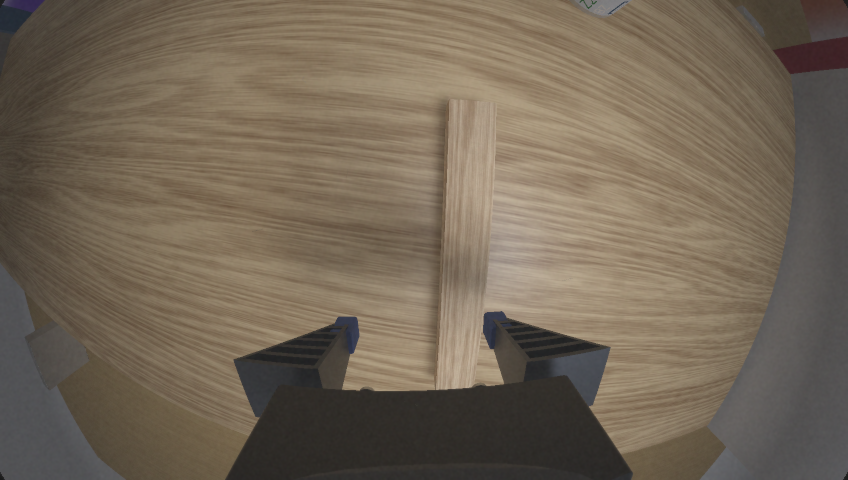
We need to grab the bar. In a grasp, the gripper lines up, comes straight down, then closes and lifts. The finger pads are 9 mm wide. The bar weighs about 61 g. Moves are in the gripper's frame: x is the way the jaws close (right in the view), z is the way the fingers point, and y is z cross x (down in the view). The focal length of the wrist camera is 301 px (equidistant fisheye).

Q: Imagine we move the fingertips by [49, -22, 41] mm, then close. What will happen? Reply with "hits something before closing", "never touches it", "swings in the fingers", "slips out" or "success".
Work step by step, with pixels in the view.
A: Open fingertips: [448, 259] and [543, 255]
Their height above the table: 12 mm
Way in: a finger hits the bar at [447, 272].
Answer: hits something before closing
